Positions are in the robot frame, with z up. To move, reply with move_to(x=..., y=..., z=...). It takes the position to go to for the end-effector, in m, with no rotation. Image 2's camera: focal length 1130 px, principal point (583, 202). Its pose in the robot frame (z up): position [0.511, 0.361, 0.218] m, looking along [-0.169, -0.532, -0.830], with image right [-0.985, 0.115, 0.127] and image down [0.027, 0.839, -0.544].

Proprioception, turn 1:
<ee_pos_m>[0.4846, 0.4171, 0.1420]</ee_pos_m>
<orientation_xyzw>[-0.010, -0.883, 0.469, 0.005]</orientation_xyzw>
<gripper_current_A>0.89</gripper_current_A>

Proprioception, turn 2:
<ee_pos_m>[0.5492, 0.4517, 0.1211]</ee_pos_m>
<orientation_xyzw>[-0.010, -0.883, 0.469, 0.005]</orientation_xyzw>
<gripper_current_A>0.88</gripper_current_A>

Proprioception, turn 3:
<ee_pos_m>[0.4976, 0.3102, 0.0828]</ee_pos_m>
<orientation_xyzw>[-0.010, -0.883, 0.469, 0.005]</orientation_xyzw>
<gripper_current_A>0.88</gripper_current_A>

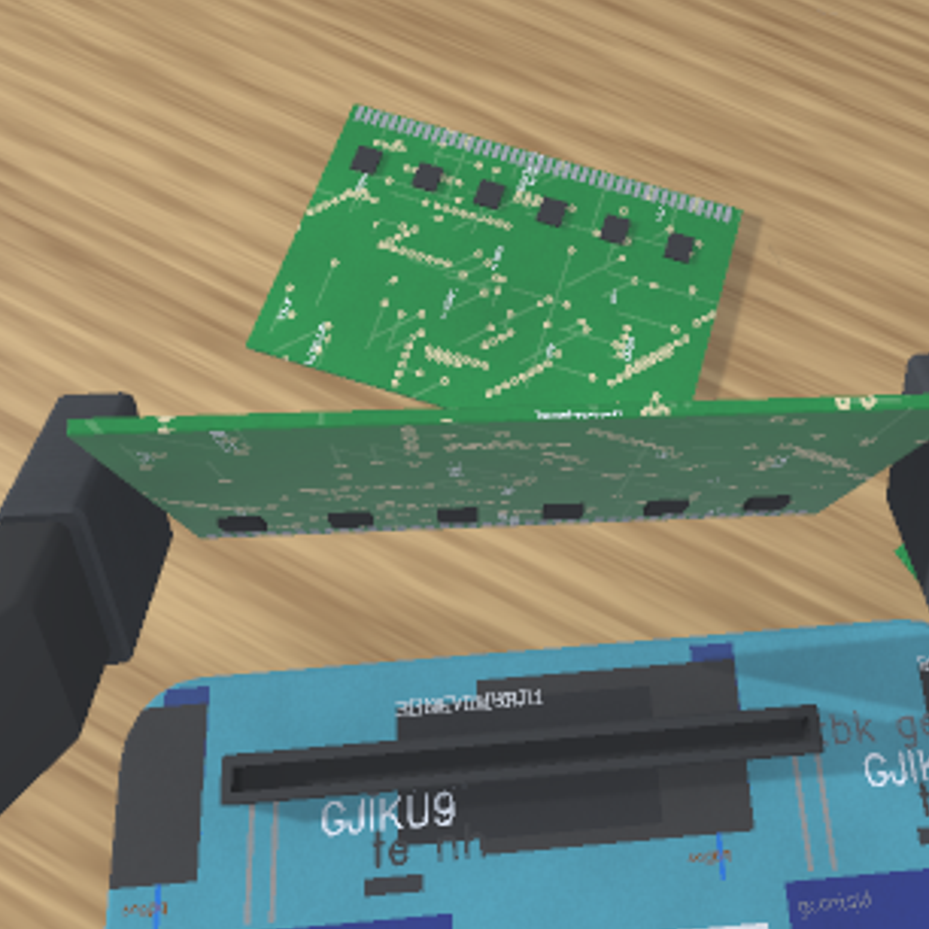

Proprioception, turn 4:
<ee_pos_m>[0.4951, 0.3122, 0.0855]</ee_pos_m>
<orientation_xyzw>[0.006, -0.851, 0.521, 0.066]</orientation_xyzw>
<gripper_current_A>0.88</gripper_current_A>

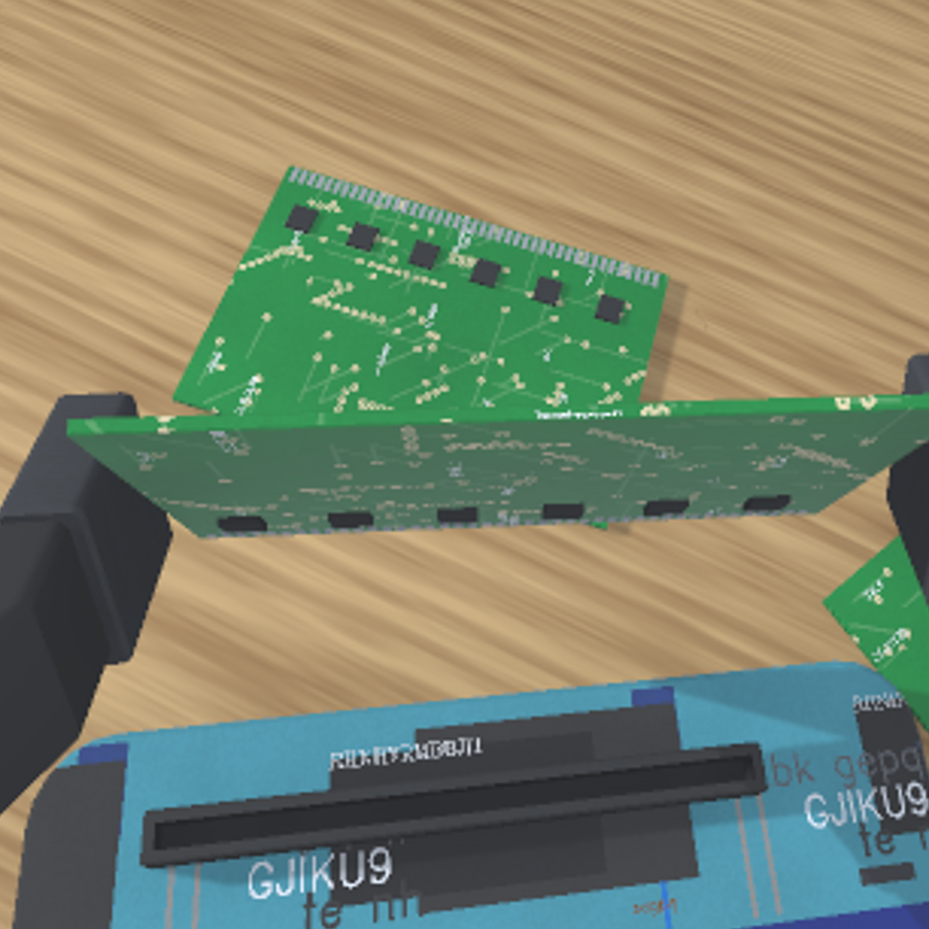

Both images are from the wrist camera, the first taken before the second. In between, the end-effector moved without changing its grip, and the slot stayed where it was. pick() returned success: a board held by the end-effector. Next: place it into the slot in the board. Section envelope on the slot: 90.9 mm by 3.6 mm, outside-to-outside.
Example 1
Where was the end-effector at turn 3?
[0.4976, 0.3102, 0.0828]
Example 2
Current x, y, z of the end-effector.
[0.4951, 0.3122, 0.0855]
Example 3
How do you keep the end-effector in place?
move_to(x=0.4951, y=0.3122, z=0.0855)
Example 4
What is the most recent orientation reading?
[0.006, -0.851, 0.521, 0.066]
